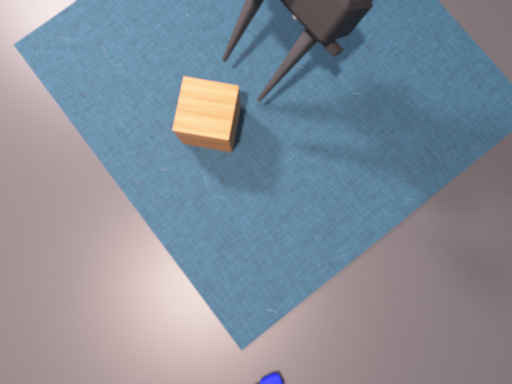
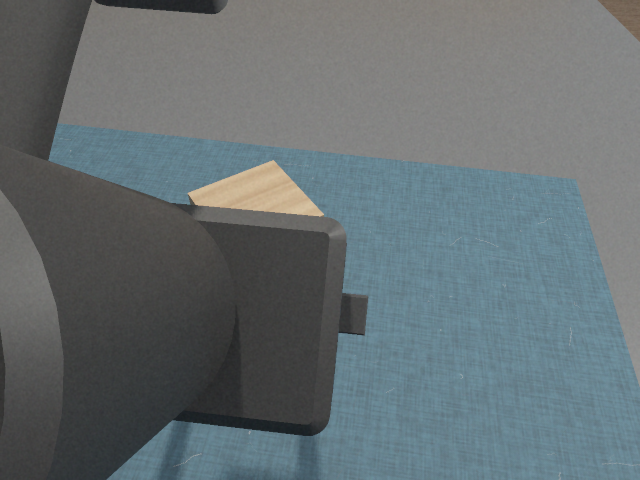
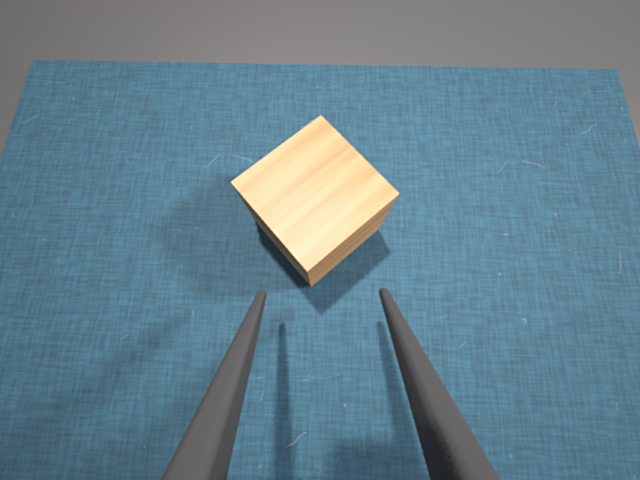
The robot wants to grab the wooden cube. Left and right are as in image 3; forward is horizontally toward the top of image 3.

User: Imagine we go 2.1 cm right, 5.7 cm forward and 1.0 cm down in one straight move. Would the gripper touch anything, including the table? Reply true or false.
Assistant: true
